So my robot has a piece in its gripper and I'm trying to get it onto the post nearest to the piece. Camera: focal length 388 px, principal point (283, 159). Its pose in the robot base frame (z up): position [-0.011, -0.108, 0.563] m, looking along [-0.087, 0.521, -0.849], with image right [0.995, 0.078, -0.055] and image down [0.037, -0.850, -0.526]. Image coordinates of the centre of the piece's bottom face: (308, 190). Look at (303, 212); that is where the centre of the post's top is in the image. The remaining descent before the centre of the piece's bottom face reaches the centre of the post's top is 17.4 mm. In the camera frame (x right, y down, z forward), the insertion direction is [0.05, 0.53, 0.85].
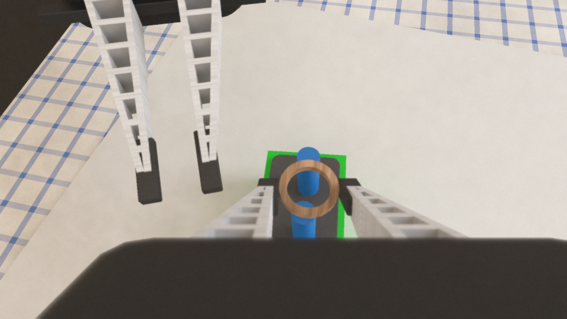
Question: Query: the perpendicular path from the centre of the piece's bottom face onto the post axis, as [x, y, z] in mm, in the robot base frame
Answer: [-2.3, -2.9, 0.0]
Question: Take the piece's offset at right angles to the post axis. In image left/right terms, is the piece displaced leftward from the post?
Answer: No
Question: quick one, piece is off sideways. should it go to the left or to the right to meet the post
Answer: to the left
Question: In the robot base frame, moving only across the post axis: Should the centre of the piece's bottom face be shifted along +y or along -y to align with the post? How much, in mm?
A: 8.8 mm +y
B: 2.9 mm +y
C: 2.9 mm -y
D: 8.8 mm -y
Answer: C
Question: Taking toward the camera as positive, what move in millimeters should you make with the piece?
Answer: 2.8 mm
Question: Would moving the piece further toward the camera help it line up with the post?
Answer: Yes
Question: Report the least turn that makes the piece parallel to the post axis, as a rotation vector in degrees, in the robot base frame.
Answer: [-5, -3, 0]
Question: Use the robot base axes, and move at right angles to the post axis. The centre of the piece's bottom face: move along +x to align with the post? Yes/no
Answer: No
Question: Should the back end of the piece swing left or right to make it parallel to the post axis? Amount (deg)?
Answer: Left, 3 deg
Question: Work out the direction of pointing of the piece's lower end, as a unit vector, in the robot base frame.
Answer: [-0.06, 0.08, -1.00]
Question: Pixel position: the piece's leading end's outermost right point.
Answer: (337, 190)
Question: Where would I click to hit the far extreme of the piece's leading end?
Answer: (308, 163)
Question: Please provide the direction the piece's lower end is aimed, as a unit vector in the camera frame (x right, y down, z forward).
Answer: [0.00, 0.45, 0.89]
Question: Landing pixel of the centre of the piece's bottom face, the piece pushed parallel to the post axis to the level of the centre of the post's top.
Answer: (308, 207)
